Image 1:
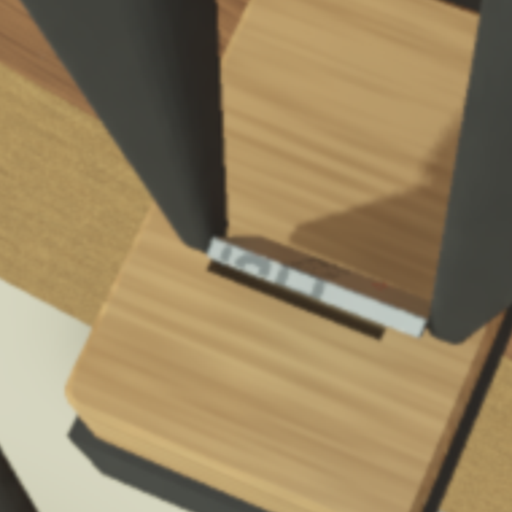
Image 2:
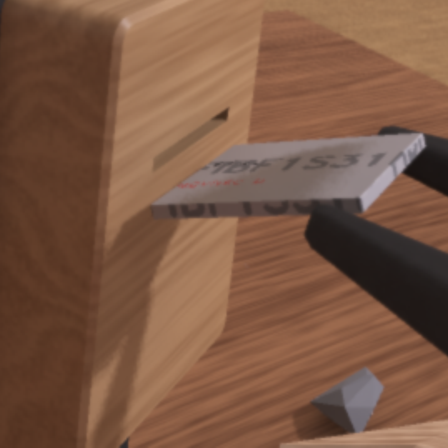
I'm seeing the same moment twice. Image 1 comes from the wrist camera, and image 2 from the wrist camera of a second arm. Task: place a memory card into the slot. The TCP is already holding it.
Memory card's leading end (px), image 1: (345, 277)
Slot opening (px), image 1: (296, 297)
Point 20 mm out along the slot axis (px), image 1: (288, 246)
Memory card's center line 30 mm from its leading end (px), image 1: (318, 287)
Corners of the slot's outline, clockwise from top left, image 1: (213, 254), (388, 324), (380, 341), (205, 270)
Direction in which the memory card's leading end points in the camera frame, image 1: [0.13, -0.10, 0.99]
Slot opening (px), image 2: (193, 137)
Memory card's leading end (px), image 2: (195, 179)
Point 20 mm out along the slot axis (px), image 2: (314, 173)
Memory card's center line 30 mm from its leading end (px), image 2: (382, 170)
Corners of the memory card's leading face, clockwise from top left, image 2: (149, 205), (233, 144), (236, 157), (152, 219)
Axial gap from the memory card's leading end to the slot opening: 0.0036 m
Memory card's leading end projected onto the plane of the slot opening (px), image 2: (174, 173)
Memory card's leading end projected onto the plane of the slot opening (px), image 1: (345, 285)

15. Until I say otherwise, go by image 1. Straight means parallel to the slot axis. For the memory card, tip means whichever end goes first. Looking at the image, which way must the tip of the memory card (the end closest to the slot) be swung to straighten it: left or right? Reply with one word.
left

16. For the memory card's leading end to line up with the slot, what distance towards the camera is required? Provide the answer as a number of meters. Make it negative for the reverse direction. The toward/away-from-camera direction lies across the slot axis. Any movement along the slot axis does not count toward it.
0.0009

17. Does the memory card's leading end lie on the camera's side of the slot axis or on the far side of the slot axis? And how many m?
Far side, 0.0009 m

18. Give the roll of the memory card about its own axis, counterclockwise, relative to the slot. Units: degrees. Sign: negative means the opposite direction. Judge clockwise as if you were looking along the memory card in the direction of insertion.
1

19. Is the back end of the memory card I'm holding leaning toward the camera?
Yes.
